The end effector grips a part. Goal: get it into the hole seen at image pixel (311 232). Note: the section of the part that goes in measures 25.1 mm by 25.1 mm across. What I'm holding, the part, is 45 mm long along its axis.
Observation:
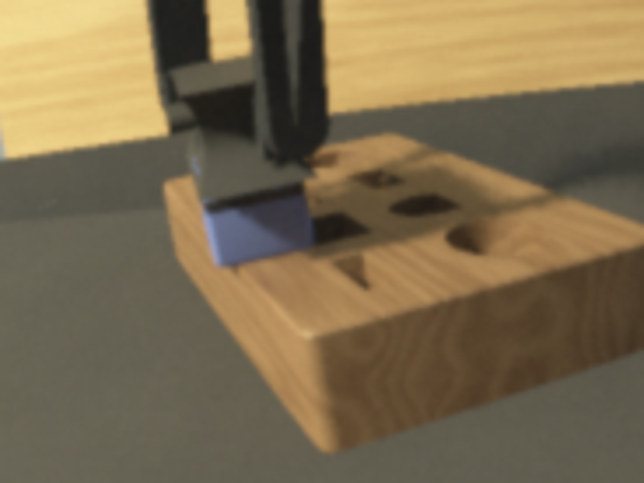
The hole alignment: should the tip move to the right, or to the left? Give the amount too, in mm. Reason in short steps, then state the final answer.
Tip at (260, 245), hole at (311, 232)
Gap along the axis ≈ 0.4 mm
Pushed straight in, it lands at (260, 246)
Its miss has a component of 51.9 px to the left
Scale that way ≈ 3.85 px/mm
Offset = 51.9 / 3.85 = 13.5 mm
So: 13.5 mm right
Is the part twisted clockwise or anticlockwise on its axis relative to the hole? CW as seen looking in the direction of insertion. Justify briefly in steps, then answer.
Across its tip, its midline runs from (215, 255) to (305, 235)
Matched to the hole, that would run from (216, 257) to (304, 233)
So it's rolled about 8° clockwise
So: clockwise
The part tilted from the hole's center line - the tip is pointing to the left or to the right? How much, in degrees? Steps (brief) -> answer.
Tip at (260, 245)
30 mm back along its center line: (239, 130)
If it were straight, that would be at (242, 130)
The difference has a component of 2.7 px to the left
At about 4.02 px/mm, that's 2.7 / 4.02 = 0.7 mm
Its tail end leans asin(0.7 / 30) = 1° that way, so its tip points to the right
So: 1 degree right
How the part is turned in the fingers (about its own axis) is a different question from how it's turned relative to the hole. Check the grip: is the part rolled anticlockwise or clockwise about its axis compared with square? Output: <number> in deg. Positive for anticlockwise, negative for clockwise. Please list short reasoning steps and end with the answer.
Across its tip, its midline runs from (215, 255) to (305, 235)
Square in the fingers, that would run from (219, 259) to (300, 231)
So it's rolled about 20° clockwise
So: -20
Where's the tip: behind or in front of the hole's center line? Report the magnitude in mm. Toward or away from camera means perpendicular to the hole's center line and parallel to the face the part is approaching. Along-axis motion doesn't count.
Can't tell exactly from this view: somewhere between 15.0 mm in front and 1.0 mm in front. I'd look again from closer, or from another side.
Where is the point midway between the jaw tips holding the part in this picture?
(238, 137)
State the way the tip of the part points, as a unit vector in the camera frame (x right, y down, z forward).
[0.10, 0.94, 0.33]
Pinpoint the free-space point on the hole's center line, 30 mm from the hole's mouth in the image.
(294, 119)
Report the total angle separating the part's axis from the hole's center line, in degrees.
1
